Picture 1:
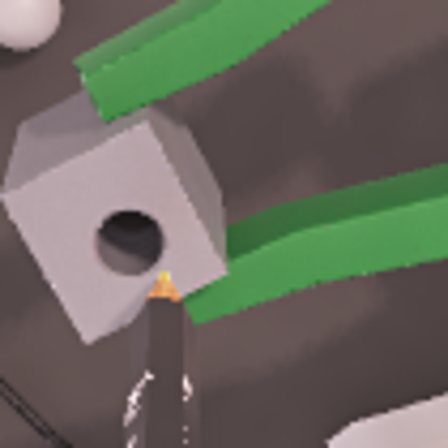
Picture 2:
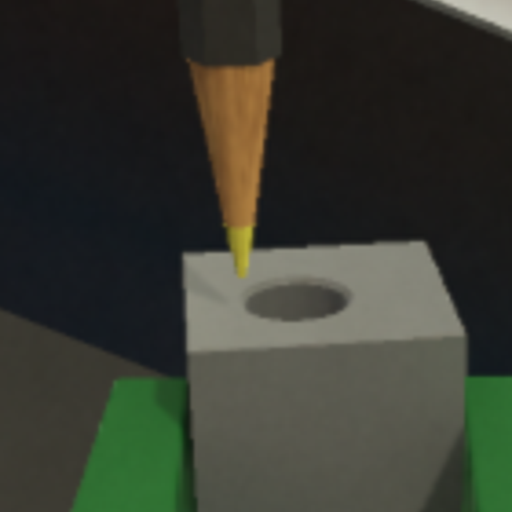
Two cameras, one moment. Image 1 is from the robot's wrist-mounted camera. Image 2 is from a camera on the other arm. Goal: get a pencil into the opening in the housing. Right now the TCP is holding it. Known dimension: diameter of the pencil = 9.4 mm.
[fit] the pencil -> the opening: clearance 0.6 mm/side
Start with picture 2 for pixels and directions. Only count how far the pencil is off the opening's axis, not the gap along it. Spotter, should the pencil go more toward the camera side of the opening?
No
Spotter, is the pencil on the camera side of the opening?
Yes
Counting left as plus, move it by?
-5 mm
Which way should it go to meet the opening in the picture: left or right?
Right
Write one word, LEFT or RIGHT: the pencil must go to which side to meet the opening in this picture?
RIGHT
